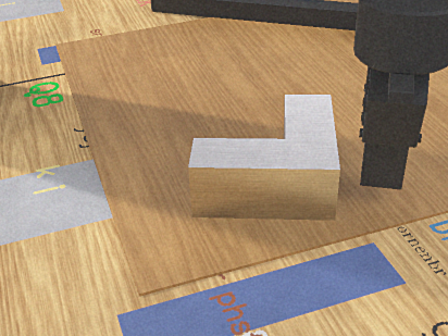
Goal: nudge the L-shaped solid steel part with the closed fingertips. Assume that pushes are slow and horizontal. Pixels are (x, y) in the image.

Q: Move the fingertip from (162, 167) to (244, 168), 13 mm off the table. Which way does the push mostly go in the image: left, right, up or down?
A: right

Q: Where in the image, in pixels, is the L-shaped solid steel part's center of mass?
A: (281, 163)

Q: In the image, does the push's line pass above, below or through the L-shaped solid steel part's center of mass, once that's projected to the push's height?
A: Through it

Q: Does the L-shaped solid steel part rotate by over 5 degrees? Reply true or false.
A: false
